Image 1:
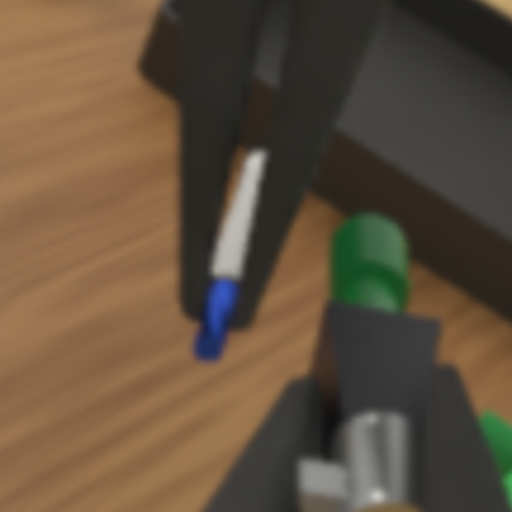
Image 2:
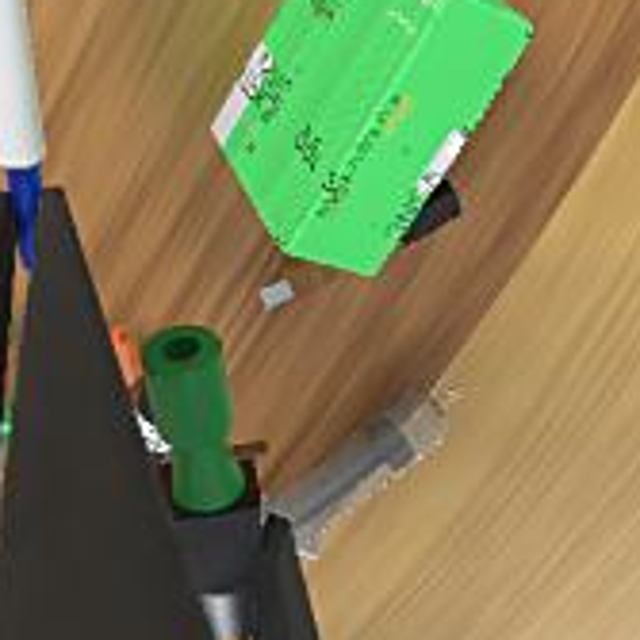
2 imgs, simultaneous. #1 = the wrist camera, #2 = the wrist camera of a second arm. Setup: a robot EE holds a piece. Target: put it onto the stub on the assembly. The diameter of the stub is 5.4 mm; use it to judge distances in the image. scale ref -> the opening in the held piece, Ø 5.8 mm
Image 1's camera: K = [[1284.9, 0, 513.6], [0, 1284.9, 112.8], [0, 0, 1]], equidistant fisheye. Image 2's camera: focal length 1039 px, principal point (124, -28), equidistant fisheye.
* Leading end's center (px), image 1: (366, 248)
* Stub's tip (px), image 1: (207, 349)
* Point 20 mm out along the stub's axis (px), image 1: (187, 416)
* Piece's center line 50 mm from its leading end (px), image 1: (378, 439)
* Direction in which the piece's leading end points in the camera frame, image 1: [-0.13, -0.38, 0.92]
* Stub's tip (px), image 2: (37, 262)
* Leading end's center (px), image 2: (180, 349)
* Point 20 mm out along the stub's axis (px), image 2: (53, 356)
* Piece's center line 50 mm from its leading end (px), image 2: (223, 561)
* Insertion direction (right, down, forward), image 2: [-0.10, -0.95, -0.30]
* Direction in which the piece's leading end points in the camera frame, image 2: [-0.18, -0.93, -0.31]
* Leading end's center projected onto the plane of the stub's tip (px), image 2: (180, 344)
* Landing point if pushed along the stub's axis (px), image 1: (366, 246)
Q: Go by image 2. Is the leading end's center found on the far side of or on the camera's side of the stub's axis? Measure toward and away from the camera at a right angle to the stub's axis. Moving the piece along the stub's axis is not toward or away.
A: Camera's side
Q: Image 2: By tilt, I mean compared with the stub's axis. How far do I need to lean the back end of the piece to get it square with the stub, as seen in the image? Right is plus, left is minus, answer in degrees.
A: -5°
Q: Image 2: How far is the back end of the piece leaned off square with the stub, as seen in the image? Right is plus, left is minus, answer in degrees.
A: 5°
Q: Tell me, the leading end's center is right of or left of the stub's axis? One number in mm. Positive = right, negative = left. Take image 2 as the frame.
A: 19.9
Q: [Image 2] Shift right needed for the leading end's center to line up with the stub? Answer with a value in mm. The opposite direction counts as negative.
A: -19.9
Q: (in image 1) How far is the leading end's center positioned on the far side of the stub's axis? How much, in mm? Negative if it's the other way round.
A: -25.4
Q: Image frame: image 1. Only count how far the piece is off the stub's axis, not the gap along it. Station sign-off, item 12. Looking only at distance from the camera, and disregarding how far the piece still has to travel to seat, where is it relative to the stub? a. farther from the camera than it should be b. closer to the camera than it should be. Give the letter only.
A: b
